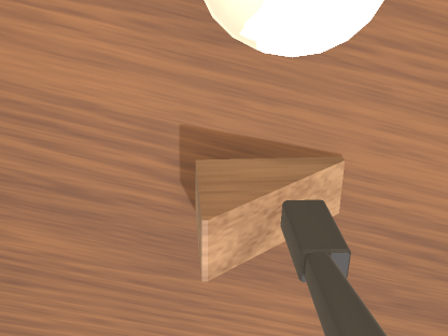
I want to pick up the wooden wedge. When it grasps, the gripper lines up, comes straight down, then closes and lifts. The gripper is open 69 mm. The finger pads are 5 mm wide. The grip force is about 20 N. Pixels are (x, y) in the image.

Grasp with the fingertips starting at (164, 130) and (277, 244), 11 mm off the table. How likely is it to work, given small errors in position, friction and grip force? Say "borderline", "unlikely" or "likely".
likely
